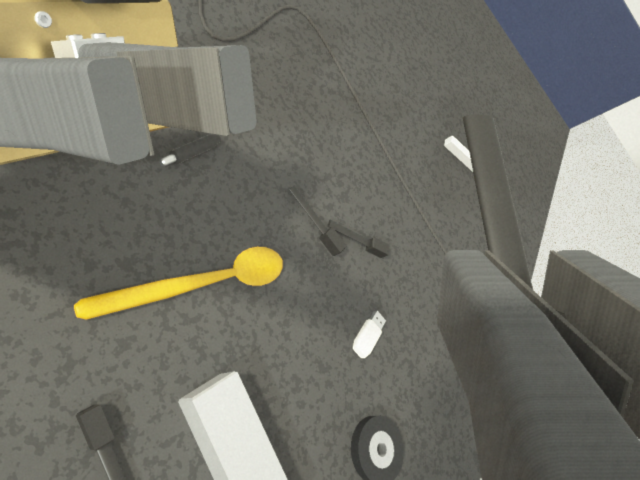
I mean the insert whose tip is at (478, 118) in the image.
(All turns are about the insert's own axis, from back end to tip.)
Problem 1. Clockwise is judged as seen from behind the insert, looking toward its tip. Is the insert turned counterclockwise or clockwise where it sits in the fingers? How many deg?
7° clockwise
